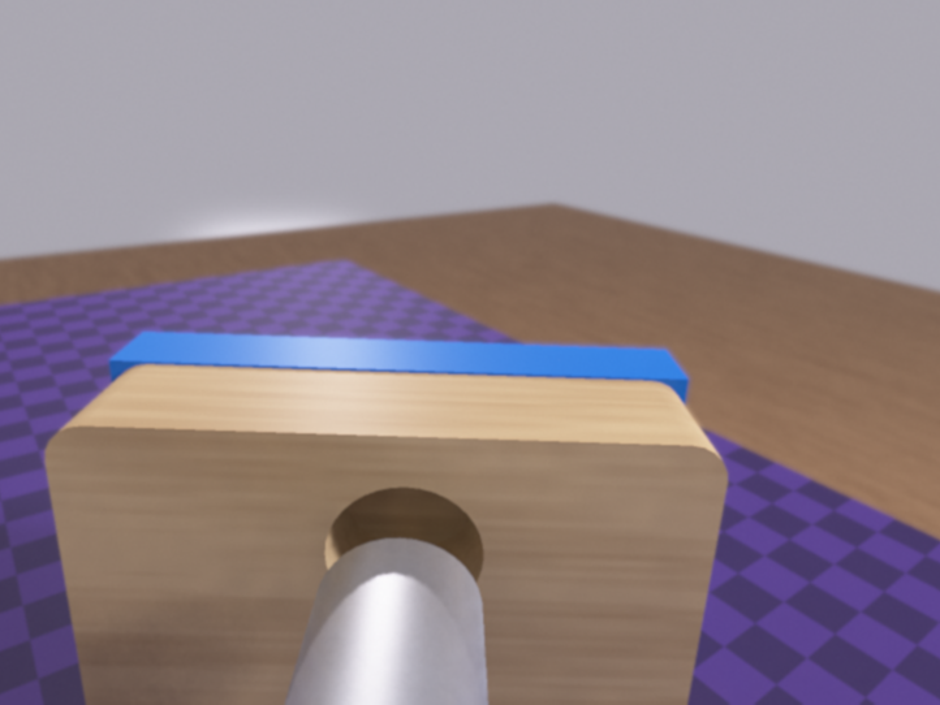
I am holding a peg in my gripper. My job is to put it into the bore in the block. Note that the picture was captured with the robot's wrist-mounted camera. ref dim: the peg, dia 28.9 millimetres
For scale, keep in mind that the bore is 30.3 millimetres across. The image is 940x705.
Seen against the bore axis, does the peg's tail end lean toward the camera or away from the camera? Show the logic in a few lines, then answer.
If it were straight, the peg would be seen about 42° from end-on
It's seen about 38° from end-on
Its tail end leans 42 - 38 = 4° toward the camera, so its tip points away from the camera
Answer: toward
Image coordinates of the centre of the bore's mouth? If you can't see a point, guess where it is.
(404, 555)
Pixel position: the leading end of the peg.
(399, 604)
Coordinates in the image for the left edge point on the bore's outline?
(325, 548)
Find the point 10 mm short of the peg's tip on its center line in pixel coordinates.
(394, 645)
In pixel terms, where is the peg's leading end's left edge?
(328, 597)
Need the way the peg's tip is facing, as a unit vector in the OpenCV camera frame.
[0.00, -0.26, 0.97]
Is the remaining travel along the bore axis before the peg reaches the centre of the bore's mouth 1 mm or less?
no
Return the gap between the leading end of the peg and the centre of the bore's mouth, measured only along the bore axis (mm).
12.5
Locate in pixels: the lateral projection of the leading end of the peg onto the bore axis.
(399, 602)
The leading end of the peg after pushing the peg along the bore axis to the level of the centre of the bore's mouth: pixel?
(404, 557)
